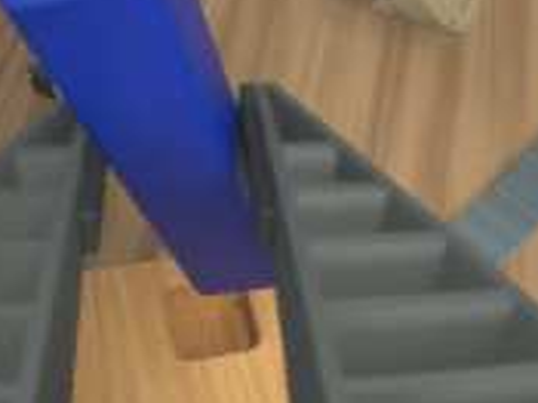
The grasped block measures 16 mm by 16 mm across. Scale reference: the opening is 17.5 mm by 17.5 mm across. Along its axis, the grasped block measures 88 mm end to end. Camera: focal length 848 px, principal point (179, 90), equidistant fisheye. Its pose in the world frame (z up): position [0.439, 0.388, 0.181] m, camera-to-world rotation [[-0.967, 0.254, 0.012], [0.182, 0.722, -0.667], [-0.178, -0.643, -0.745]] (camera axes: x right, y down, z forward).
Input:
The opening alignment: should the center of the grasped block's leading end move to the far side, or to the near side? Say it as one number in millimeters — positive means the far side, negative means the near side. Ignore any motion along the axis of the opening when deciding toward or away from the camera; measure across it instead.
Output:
0
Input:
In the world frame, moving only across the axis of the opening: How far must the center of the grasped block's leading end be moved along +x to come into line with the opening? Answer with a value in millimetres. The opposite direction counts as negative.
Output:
+4
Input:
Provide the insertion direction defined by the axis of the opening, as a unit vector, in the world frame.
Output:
[0.17, 0.00, -0.98]
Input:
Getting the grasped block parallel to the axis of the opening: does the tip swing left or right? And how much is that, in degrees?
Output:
left, 12°
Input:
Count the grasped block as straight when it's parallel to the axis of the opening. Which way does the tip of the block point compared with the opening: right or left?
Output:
Right
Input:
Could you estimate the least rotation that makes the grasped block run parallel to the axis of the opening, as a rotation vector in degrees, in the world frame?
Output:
[8, -15, 1]
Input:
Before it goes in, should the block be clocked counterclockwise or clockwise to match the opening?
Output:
counterclockwise
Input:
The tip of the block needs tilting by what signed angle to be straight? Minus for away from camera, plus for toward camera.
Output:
+12°
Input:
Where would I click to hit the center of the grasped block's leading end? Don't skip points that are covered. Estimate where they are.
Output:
(236, 252)
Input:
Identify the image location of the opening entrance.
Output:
(211, 314)
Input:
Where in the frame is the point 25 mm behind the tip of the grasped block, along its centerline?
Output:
(208, 197)
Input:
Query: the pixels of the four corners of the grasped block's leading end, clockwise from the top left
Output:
(196, 222), (271, 211), (278, 284), (199, 294)
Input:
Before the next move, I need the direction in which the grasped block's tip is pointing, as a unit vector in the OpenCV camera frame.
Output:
[0.23, 0.52, 0.82]
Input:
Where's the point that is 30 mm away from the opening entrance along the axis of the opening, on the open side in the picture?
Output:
(215, 236)
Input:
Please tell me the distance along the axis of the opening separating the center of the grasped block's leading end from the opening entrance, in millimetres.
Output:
24 mm
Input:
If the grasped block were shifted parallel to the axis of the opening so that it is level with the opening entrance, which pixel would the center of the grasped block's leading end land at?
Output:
(230, 313)
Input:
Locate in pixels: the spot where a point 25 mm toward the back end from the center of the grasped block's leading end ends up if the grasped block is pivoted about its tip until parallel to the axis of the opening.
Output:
(243, 170)
